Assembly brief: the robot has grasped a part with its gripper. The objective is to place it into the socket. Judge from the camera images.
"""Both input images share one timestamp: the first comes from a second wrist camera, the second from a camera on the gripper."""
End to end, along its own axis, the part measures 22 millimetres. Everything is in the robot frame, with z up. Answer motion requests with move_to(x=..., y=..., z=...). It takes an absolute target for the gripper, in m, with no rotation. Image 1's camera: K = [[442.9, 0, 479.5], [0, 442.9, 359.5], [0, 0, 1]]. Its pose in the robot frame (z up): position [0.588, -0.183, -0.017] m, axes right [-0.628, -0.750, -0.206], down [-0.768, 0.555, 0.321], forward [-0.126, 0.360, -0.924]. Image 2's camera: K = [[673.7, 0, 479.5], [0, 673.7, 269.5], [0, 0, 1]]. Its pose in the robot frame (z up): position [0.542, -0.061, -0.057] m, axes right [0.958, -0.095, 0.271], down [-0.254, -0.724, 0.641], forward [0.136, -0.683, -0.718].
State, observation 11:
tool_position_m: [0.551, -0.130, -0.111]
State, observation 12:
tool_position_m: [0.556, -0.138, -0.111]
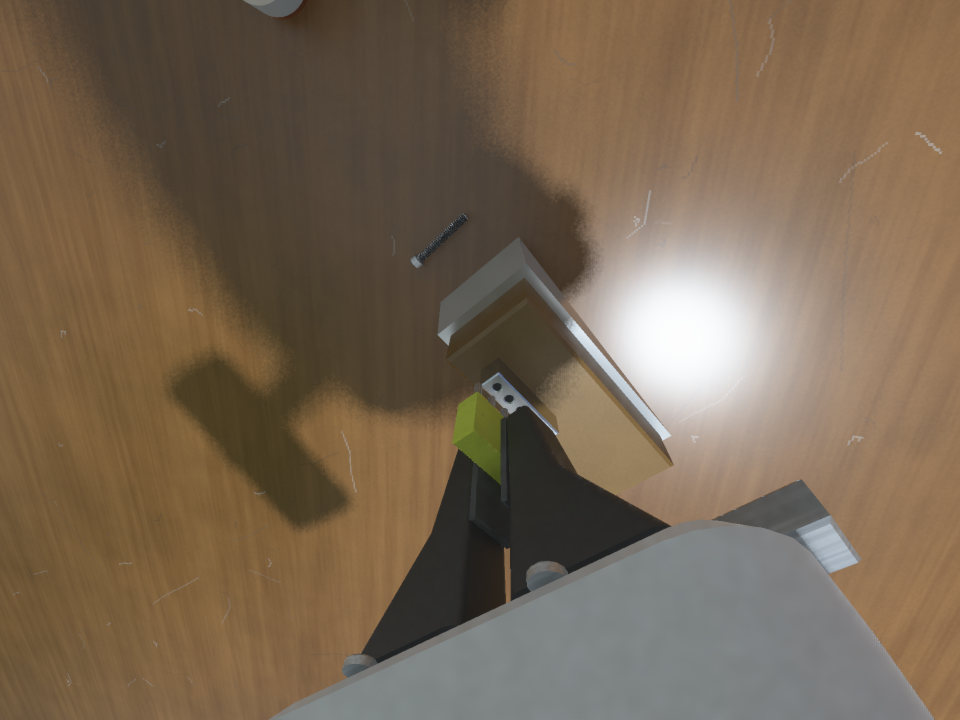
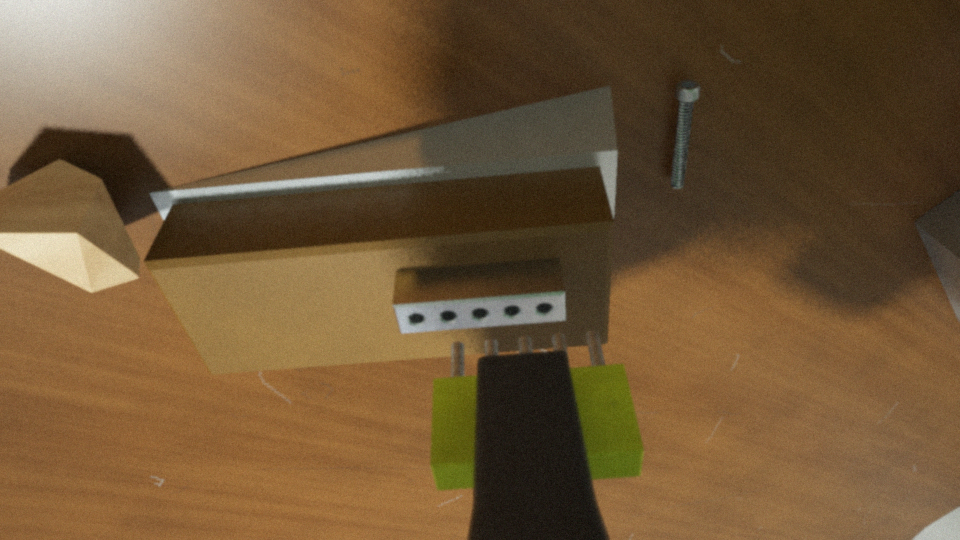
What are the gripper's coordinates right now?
[0.556, -0.138, -0.111]
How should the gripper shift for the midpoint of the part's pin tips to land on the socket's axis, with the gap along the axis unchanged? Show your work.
Now at [0.556, -0.138, -0.111]
Move by [-0.006, 0.000, -0.002]
x: 0.556 - 0.006 = 0.550
y: -0.138 + 0.000 = -0.138
z: -0.111 - 0.002 = -0.113
So: move_to(x=0.550, y=-0.138, z=-0.113)
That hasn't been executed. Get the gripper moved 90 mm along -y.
move_to(x=0.556, y=-0.228, z=-0.111)
